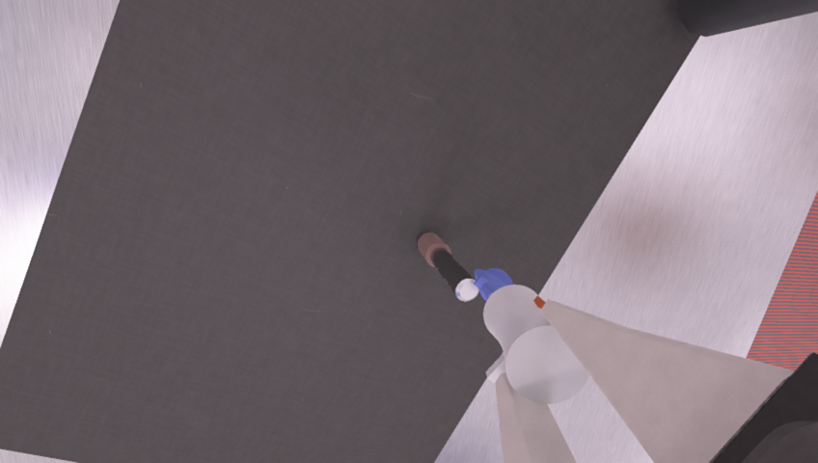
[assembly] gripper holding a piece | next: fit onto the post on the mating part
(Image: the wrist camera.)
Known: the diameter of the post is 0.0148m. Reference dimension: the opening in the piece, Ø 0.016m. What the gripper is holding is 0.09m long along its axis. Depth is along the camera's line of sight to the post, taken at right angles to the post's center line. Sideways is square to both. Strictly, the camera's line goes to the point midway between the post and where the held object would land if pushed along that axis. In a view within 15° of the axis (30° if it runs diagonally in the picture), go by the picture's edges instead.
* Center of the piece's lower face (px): (493, 283)
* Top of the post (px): (468, 291)
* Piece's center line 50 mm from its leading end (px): (516, 317)
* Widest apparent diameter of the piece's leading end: 33 px
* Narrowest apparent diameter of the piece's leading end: 31 px
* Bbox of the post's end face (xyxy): [460, 283, 477, 299]
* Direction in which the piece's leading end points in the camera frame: [0.05, -0.14, 0.99]

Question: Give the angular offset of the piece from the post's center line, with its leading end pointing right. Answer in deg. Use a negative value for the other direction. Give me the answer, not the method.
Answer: 5.3

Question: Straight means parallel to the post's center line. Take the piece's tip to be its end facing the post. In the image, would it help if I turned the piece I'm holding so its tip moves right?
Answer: No

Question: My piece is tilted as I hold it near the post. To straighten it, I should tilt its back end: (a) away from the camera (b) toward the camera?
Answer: a

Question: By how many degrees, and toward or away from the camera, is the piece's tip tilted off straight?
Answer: 15.6 degrees, away from the camera.
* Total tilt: 16.5 degrees
